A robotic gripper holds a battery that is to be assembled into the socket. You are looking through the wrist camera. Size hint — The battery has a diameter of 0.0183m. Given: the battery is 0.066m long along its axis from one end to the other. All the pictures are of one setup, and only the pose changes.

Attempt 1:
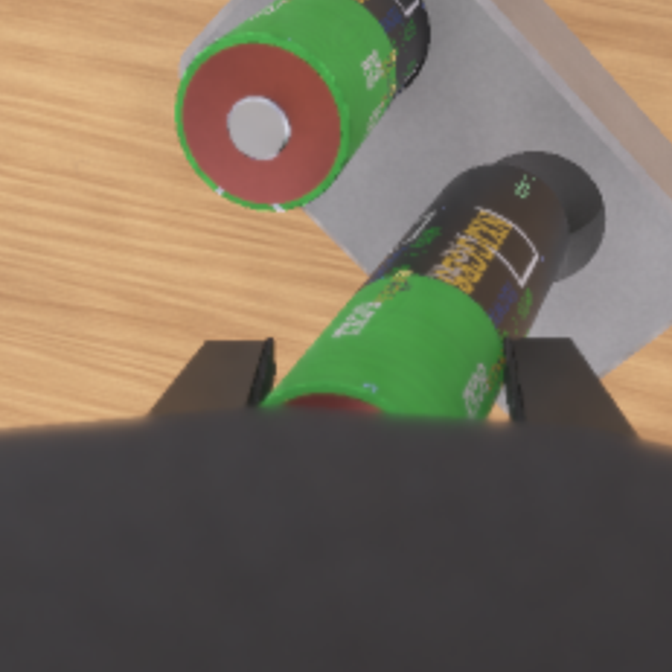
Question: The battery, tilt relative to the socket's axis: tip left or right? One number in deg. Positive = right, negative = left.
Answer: 6

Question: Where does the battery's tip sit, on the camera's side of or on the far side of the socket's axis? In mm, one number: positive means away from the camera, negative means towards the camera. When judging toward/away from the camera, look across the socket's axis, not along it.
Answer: -1.8
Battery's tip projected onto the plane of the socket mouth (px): (509, 200)

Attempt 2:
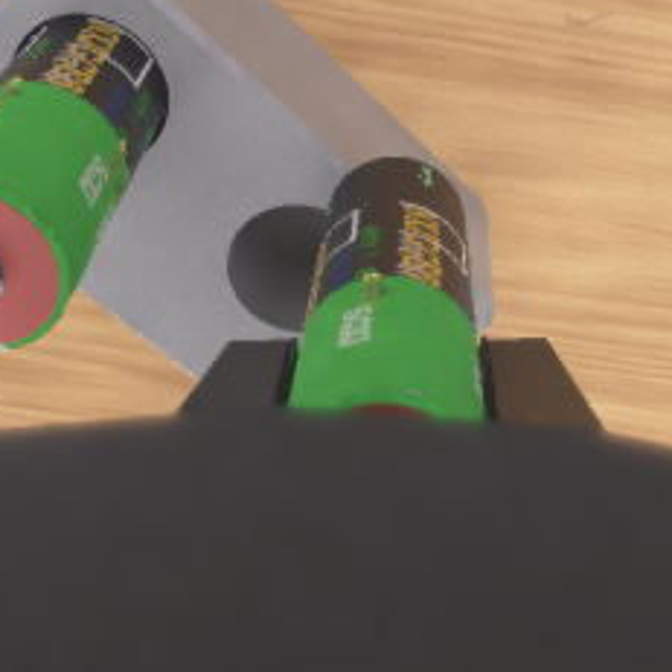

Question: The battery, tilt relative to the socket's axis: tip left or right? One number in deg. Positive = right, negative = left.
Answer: 0

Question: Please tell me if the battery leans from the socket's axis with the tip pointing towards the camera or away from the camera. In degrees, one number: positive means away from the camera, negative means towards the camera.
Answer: 6

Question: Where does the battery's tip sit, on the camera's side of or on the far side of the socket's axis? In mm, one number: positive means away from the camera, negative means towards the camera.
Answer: -9.8
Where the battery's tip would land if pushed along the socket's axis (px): (395, 219)

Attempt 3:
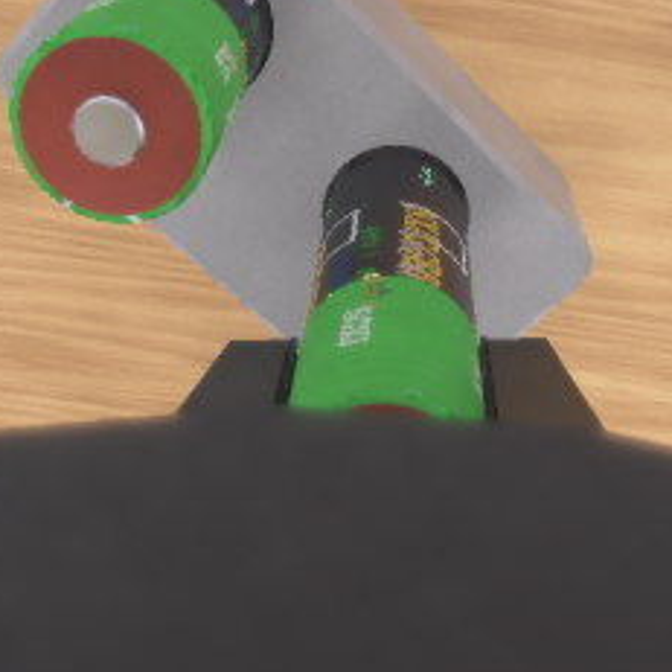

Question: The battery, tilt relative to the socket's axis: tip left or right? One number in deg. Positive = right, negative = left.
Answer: 0

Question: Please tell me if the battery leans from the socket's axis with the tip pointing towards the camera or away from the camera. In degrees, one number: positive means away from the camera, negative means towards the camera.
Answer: 0

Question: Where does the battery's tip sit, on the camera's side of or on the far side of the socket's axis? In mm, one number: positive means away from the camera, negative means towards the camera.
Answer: 0.0
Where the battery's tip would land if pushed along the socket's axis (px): (395, 217)

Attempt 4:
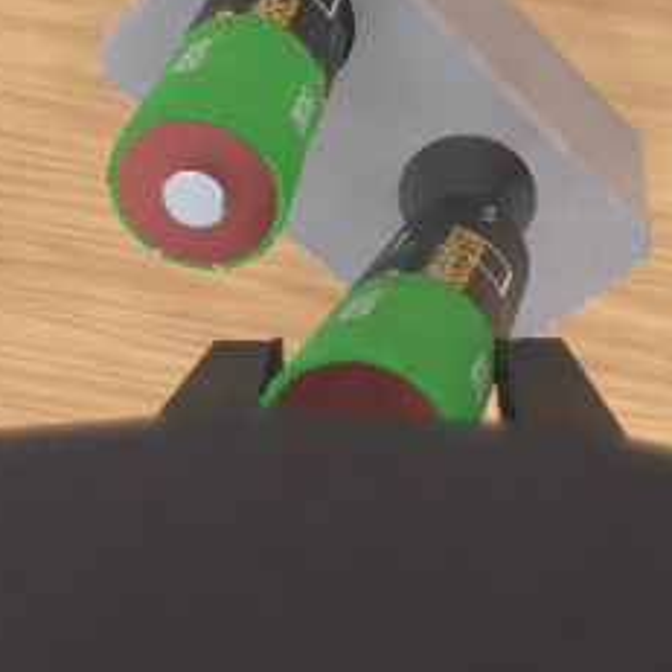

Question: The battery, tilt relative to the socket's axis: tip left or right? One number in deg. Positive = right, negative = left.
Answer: 6

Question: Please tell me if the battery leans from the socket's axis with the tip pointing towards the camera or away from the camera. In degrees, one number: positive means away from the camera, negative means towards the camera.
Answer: 17

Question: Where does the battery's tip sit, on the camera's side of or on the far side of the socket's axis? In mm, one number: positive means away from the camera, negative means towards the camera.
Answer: 1.7
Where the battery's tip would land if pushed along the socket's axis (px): (467, 209)

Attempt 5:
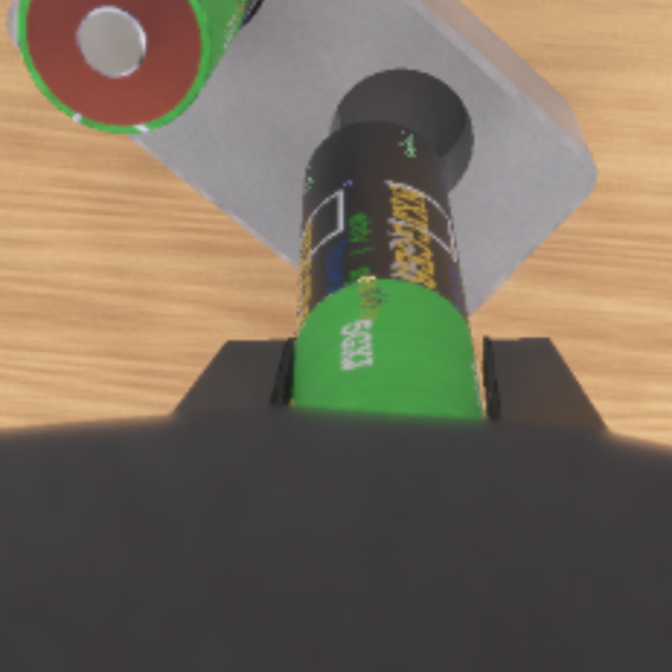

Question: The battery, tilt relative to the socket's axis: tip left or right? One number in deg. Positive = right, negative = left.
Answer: -4

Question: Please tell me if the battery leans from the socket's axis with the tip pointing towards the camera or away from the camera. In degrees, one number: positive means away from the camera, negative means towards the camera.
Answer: -7

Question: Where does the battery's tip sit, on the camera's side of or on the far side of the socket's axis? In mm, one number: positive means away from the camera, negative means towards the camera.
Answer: 2.8
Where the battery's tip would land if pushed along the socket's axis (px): (377, 159)

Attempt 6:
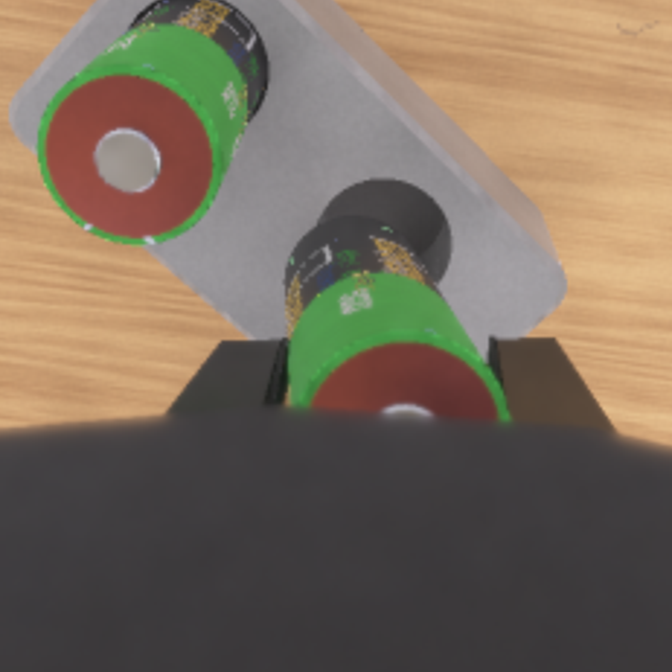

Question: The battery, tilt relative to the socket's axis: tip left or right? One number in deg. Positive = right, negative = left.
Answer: -5

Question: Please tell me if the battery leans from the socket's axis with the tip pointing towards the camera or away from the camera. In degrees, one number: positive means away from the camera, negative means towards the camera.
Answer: 9

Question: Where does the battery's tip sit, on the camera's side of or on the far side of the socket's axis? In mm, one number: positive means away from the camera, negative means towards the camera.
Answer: 1.1
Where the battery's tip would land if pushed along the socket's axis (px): (355, 252)

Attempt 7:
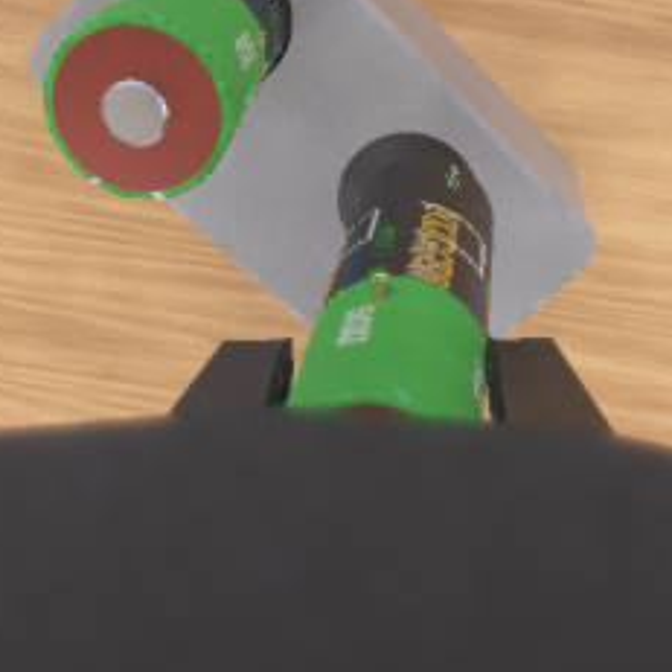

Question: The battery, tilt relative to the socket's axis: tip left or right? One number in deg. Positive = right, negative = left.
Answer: 3

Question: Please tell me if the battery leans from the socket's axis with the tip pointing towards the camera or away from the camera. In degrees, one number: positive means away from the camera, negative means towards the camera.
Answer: 0

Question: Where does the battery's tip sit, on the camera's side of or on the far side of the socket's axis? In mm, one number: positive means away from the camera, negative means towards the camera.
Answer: -1.0
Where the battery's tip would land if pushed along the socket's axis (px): (425, 195)

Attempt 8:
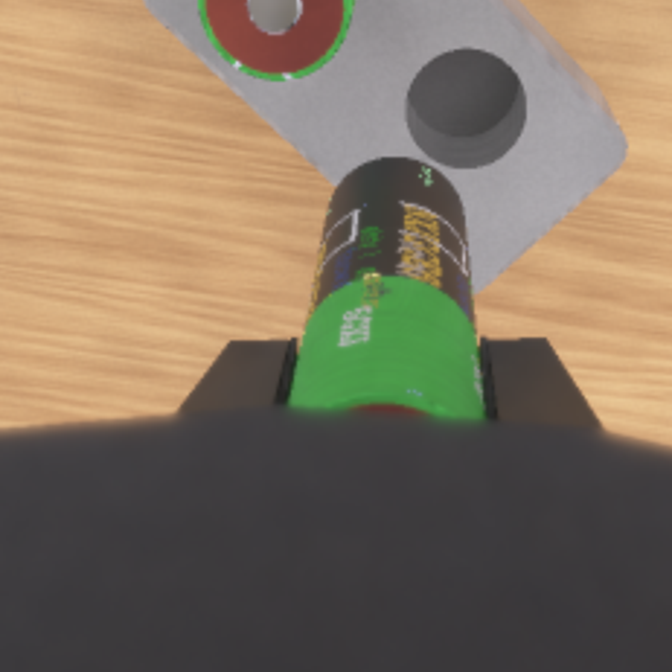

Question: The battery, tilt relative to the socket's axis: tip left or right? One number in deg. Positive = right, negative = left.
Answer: 0

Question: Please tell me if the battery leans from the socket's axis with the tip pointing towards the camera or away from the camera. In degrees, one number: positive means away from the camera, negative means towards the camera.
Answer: 0

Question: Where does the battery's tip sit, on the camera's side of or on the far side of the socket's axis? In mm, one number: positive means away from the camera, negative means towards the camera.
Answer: 2.9
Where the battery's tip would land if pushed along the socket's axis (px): (399, 131)
